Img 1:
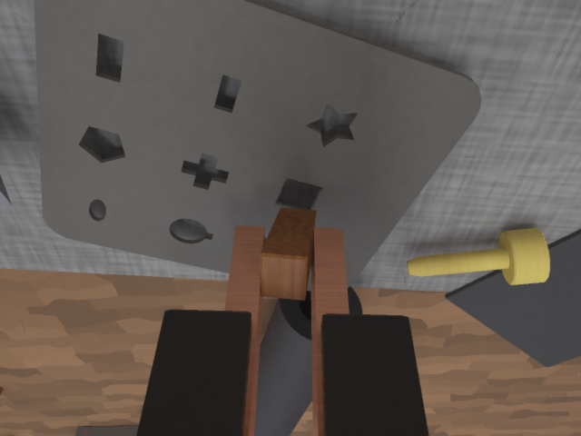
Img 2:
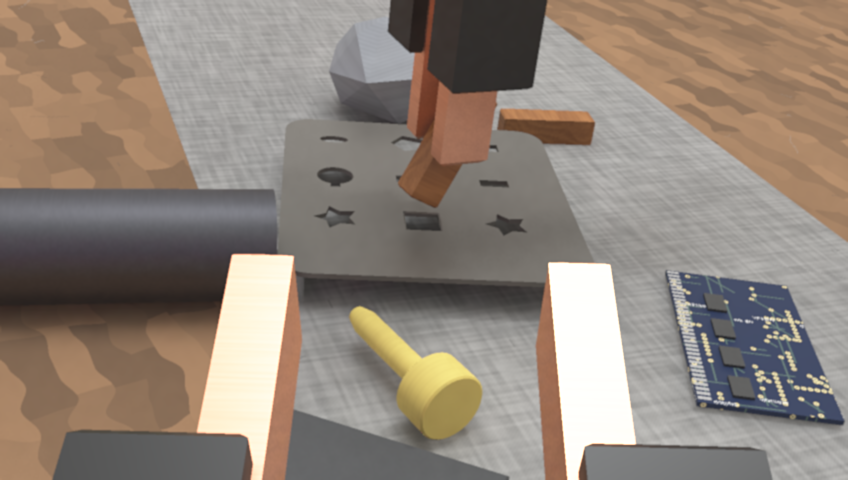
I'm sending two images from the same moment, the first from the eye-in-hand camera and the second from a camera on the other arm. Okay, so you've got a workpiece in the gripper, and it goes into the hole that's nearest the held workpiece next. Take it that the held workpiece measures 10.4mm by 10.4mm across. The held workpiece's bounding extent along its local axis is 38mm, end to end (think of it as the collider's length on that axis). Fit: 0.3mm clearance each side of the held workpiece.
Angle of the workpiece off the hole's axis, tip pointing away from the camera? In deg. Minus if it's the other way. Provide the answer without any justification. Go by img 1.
29

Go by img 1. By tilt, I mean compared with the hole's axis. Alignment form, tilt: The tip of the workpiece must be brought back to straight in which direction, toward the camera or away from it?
The tip must be brought back 29° toward the camera.

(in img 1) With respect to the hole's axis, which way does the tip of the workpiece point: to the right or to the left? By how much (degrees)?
Right, 5°

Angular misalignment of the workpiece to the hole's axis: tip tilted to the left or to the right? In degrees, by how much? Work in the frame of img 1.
Right, 5°

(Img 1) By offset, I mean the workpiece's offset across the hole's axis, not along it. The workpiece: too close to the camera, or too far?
Too far

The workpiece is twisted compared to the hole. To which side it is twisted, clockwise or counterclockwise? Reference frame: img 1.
Counterclockwise

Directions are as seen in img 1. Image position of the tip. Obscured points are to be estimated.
(297, 225)

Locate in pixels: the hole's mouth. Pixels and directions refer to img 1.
(298, 196)

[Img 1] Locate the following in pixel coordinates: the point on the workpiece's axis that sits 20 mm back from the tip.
(290, 249)

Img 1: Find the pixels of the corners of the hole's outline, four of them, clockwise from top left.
(287, 179), (322, 188), (309, 212), (275, 204)

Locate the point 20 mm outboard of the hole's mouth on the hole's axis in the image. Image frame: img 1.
(298, 247)

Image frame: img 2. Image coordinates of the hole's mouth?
(422, 221)

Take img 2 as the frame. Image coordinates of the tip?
(416, 196)

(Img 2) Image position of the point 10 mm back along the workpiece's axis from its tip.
(432, 169)

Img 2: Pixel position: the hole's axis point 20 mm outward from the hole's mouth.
(429, 163)

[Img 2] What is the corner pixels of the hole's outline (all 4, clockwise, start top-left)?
(404, 211), (438, 213), (441, 230), (406, 228)

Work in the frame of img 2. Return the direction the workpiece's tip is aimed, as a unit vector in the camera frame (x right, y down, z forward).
[-0.50, 0.85, 0.17]

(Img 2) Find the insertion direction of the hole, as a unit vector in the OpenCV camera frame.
[-0.10, 0.86, 0.50]

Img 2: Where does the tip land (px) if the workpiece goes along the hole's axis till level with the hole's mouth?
(413, 221)

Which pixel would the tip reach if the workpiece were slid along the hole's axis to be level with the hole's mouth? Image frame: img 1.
(298, 203)

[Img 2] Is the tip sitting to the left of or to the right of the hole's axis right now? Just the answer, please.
Left

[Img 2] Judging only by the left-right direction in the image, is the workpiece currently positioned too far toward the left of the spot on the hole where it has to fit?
Yes
